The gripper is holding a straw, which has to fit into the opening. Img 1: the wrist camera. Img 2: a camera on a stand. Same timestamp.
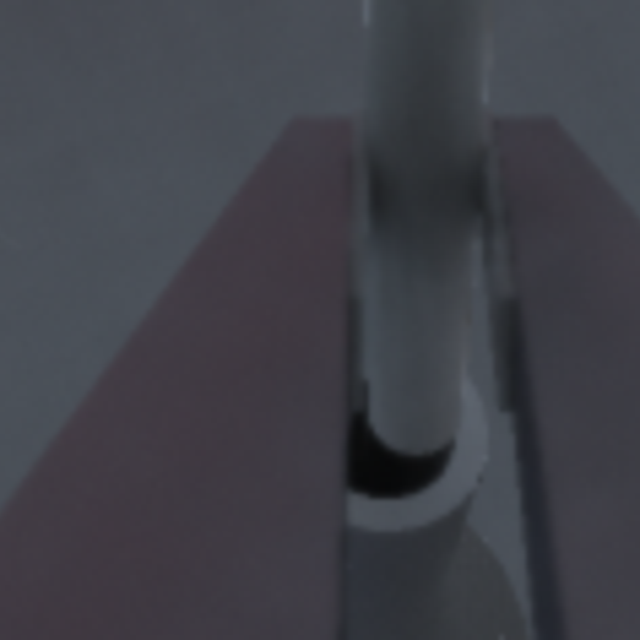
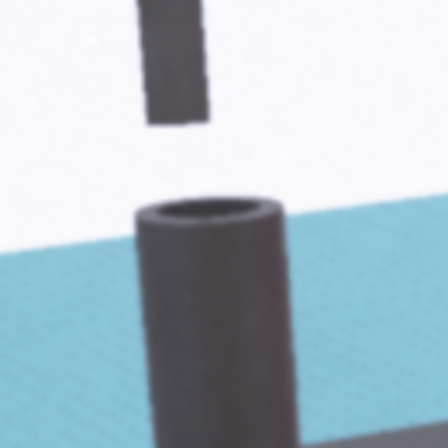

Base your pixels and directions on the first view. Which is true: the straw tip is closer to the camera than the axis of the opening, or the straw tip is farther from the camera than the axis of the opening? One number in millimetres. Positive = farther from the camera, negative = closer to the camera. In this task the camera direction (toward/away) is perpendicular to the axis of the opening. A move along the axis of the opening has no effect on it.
-2.1
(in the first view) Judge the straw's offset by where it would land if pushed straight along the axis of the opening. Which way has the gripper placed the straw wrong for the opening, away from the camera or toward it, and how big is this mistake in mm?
Toward the camera, 2.1 mm.
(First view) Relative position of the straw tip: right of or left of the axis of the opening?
Right
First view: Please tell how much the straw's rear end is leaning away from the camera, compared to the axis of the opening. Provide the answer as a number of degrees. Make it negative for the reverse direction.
-1
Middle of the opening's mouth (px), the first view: [383, 430]
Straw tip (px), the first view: [415, 409]
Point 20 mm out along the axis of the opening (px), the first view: [407, 329]
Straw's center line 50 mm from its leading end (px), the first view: [426, 98]
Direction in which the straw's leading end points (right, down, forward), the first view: [0.00, 0.57, 0.82]
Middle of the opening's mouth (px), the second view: [208, 208]
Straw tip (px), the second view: [178, 125]
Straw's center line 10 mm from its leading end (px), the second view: [172, 38]
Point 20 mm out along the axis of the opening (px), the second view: [195, 38]
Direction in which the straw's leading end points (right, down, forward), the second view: [0.04, 0.95, 0.30]
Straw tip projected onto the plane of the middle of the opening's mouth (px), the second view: [185, 211]
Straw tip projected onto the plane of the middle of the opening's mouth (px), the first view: [403, 458]
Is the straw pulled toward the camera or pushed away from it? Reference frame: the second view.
pulled
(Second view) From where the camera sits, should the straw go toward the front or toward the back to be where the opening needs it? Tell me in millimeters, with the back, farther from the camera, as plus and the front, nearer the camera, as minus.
+1.3 mm
